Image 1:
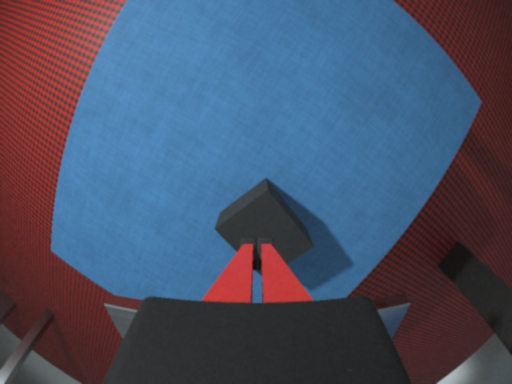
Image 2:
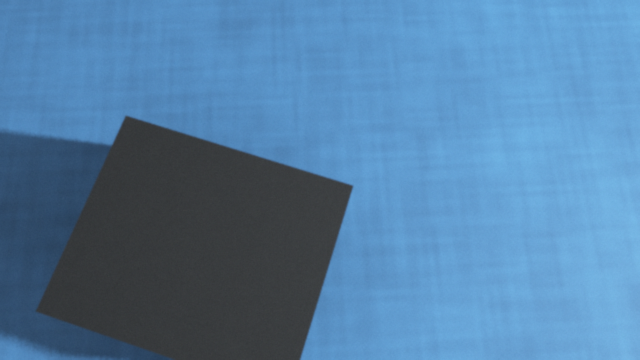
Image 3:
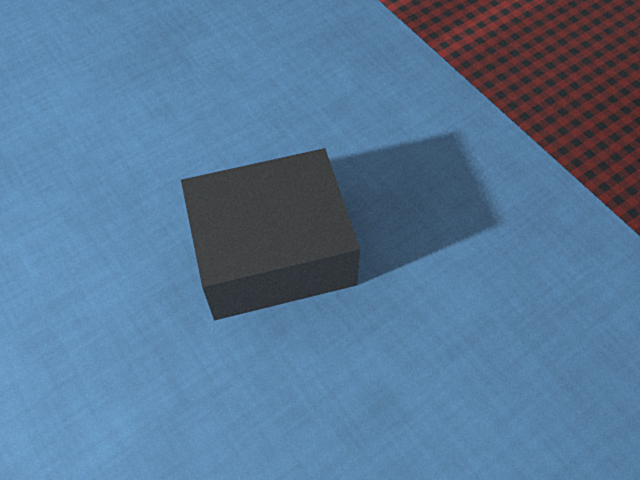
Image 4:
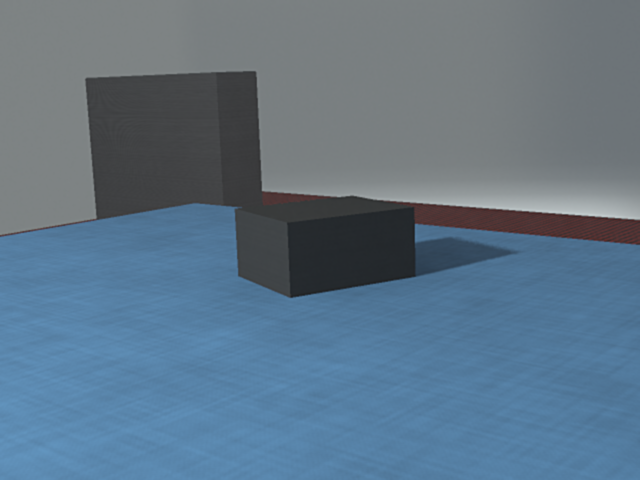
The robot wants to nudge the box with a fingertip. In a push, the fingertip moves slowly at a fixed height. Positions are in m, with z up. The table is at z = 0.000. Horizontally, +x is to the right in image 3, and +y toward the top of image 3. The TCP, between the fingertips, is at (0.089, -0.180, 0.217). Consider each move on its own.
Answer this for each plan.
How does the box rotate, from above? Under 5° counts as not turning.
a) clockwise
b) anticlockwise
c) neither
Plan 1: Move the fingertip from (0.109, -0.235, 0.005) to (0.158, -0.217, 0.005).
c
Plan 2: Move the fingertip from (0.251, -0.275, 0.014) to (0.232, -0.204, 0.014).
b
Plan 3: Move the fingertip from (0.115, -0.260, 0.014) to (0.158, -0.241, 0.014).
b
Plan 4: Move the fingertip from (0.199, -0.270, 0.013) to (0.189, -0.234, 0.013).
c
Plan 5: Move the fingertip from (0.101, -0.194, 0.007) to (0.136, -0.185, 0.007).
a
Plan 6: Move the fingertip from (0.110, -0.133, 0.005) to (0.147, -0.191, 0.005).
b
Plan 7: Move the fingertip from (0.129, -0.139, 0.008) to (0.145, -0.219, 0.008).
b
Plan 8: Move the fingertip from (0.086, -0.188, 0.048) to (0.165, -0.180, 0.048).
a
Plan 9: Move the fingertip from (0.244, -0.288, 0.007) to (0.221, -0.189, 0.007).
b
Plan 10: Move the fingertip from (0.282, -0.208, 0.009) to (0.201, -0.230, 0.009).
a
